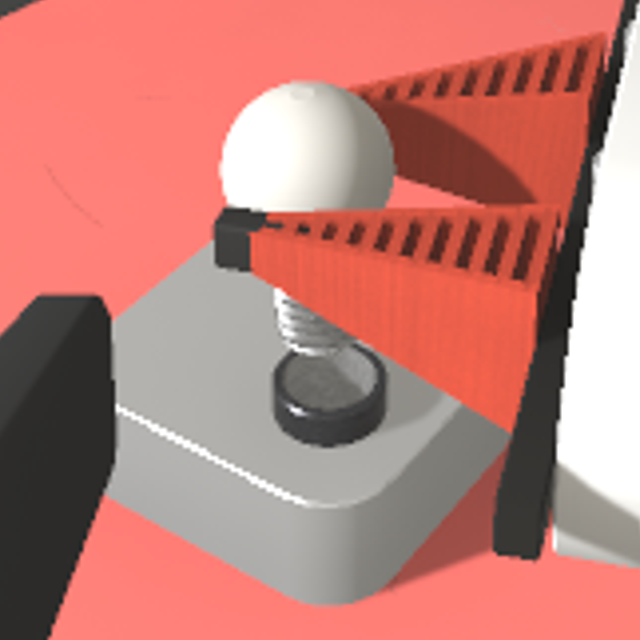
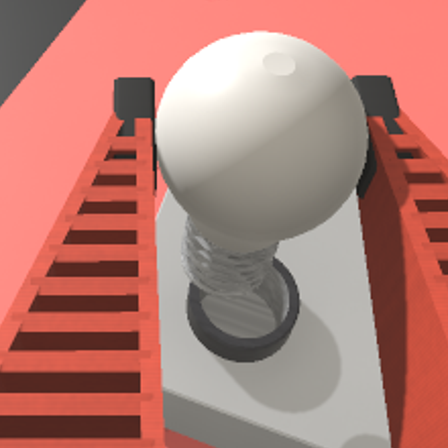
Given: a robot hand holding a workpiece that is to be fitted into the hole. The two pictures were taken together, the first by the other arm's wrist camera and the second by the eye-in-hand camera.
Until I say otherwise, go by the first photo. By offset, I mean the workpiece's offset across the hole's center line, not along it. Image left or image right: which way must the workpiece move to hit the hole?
Image right
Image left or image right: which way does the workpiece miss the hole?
Image left
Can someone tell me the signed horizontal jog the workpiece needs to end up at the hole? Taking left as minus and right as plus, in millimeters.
+1 mm
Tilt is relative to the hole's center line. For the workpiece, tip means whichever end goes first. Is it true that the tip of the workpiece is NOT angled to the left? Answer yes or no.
yes
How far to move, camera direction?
5 mm away from the camera.
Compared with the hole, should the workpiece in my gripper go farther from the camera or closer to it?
It should go farther from the camera.
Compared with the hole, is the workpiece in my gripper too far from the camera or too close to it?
It's too close to the camera.
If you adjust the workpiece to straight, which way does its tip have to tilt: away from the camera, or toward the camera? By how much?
Away from the camera, 4 degrees
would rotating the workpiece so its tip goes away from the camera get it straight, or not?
yes
